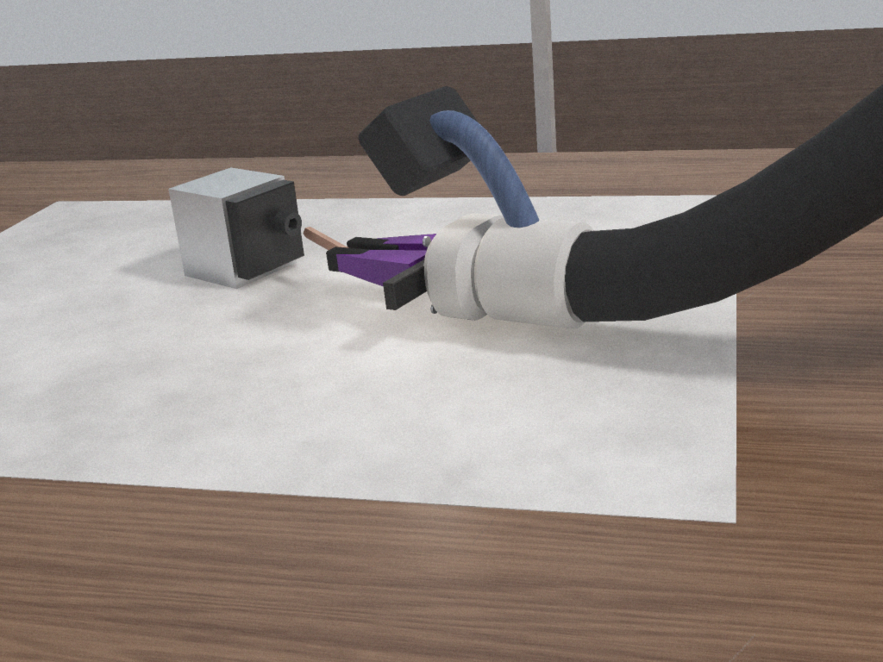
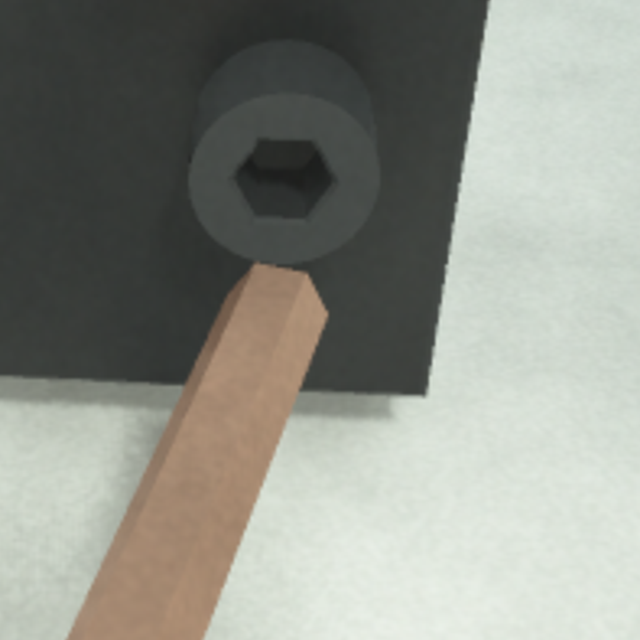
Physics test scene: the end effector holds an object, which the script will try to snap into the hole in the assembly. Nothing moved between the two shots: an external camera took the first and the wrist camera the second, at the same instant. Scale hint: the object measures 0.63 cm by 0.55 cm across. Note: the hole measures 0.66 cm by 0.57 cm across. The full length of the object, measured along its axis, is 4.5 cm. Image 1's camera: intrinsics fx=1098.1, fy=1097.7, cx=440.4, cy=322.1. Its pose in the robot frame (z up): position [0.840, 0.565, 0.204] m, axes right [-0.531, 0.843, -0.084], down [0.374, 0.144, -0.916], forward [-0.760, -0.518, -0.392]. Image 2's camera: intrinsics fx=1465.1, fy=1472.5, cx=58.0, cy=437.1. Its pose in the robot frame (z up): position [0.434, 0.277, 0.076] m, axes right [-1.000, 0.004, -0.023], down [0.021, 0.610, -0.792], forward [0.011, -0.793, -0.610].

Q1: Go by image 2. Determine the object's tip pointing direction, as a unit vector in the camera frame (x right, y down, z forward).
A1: [0.35, -0.64, 0.68]

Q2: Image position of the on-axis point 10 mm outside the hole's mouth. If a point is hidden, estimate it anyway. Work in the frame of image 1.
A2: (306, 226)

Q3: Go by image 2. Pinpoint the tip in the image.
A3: (279, 300)

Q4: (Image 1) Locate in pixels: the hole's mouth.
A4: (293, 224)

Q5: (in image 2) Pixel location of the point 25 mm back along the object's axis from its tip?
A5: (155, 590)

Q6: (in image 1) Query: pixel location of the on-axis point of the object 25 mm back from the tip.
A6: (332, 245)

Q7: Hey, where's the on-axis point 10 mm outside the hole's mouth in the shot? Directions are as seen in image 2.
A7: (284, 259)

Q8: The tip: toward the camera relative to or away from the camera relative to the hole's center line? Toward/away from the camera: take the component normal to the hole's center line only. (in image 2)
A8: away

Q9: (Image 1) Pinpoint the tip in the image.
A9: (307, 231)

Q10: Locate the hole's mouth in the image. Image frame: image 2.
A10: (283, 182)

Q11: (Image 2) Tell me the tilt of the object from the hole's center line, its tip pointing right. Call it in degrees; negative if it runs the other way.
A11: 15

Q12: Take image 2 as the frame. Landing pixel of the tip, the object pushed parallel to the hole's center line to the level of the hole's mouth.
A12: (278, 217)

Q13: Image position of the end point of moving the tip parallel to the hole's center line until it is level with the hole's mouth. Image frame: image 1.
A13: (293, 229)

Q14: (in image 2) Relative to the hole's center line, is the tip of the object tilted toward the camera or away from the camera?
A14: toward

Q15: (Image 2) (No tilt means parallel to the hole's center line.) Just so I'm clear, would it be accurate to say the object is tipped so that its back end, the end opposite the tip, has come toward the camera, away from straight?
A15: No

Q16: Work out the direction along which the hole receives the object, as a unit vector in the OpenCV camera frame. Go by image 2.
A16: [0.11, -0.61, 0.79]

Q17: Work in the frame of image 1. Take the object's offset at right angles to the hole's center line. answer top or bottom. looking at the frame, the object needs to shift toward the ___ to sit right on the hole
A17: top

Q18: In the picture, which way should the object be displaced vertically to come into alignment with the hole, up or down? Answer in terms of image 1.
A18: Up
